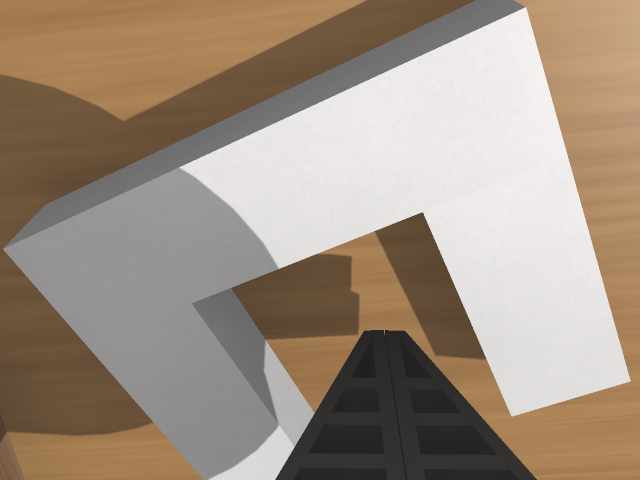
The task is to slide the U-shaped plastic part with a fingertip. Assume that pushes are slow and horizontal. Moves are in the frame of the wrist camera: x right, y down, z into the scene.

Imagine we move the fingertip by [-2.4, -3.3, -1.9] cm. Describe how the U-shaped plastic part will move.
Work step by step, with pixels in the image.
The push goes from [383, 351] to [253, 175].
In the image, it goes mostly up.
The center of mass is at [322, 269]. Projected to the push's height, it's at [322, 276].
The push's line passes through the center of mass.
Pushing up, through the center of mass, slides it with almost no turn.
Answer: It slides along with almost no turn.

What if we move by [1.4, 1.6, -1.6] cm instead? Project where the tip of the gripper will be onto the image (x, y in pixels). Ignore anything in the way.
[474, 459]

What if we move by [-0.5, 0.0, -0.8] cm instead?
[363, 359]

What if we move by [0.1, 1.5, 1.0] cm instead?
[383, 413]
